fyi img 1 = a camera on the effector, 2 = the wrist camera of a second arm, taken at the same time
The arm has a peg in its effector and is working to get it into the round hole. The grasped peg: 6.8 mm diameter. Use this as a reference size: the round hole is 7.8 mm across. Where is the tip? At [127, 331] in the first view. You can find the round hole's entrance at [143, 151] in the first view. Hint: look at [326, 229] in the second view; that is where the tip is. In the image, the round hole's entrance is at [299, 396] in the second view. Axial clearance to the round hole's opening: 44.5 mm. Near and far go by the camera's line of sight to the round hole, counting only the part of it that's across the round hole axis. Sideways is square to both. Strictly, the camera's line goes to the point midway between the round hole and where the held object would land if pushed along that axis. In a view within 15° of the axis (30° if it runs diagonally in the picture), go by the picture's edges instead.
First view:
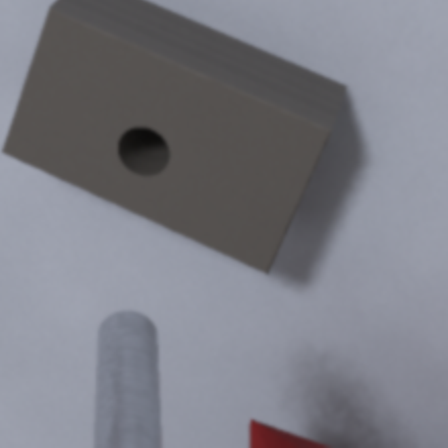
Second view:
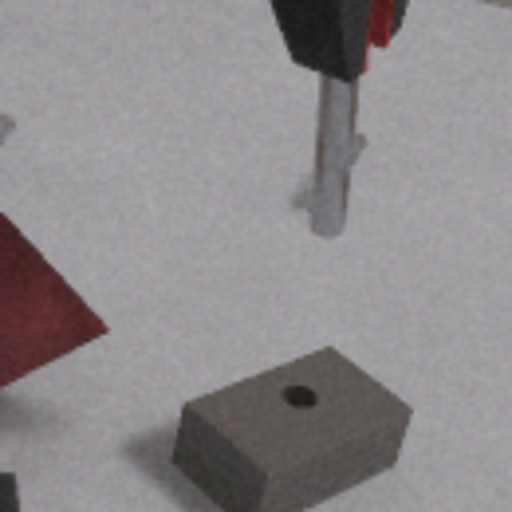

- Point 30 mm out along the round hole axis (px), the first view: [79, 256]
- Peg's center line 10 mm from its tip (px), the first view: [127, 388]
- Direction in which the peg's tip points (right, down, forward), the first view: [0.03, -0.33, 0.94]
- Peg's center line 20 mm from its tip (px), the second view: [334, 144]
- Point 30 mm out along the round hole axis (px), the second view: [331, 273]
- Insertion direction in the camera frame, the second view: [-0.06, 0.77, 0.63]
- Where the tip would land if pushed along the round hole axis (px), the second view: [279, 421]
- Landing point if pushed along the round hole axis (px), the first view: [214, 157]

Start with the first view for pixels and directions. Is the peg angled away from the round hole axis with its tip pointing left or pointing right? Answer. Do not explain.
Left

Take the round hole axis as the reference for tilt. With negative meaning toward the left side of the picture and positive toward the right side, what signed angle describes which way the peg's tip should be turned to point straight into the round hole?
+15°

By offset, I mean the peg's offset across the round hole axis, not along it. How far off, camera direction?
5.0 mm too close to the camera.

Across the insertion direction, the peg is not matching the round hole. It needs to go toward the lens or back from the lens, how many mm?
Back from the lens, 5.0 mm.

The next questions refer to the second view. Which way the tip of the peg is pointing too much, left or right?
It points too much to the right.

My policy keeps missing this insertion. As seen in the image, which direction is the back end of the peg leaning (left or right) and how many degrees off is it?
Left, 6 degrees
